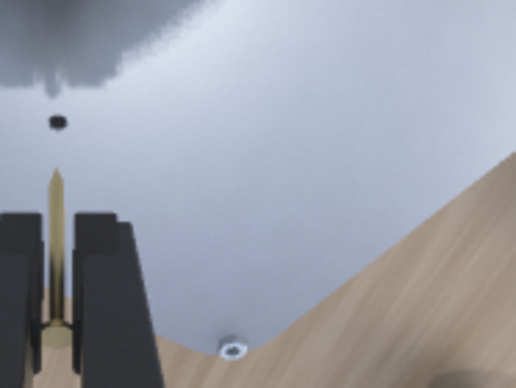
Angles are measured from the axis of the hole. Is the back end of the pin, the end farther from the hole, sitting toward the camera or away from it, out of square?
Away from it
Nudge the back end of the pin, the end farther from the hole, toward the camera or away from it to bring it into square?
Toward the camera
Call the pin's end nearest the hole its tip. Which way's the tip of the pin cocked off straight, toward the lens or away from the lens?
Toward
